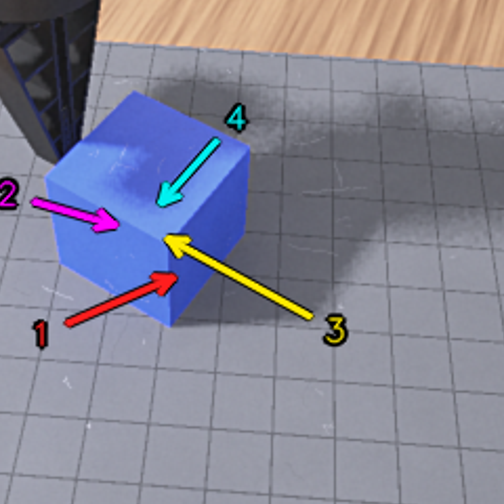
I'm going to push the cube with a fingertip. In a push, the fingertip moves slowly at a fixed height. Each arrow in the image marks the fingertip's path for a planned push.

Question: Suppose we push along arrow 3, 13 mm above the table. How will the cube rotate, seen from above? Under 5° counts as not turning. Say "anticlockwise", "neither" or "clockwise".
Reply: neither
